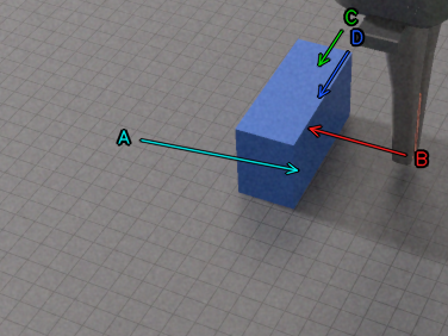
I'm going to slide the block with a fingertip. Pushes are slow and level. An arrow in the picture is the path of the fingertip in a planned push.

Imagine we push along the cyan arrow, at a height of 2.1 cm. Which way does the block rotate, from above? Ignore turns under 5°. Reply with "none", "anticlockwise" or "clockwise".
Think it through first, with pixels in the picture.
The push goes from (141, 140) to (297, 170).
In the picture, it goes mostly right.
The center of mass is at (296, 121). Projected to the push's height, it's at (296, 115).
The push's line passes below the center of mass.
Pushing right, below the center of mass, turns it counterclockwise.
Answer: anticlockwise
